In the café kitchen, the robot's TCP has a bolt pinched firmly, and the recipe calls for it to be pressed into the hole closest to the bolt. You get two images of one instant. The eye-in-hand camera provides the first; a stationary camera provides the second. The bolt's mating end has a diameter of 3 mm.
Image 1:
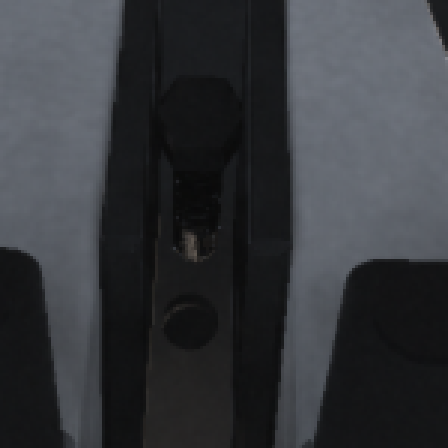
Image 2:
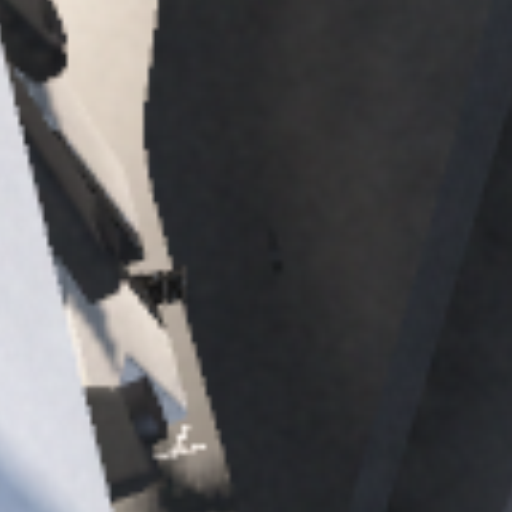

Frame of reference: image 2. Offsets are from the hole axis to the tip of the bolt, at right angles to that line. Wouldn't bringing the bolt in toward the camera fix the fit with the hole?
Yes
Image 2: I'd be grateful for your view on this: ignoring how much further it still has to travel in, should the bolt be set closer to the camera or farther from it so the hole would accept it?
closer
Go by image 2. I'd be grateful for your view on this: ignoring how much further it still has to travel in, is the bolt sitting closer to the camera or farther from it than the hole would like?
farther
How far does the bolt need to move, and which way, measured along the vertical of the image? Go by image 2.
1.5 mm toward the top
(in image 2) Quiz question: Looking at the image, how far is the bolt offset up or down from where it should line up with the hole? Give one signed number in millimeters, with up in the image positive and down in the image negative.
-1.5 mm
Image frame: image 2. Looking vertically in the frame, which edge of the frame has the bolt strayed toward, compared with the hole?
The bottom edge
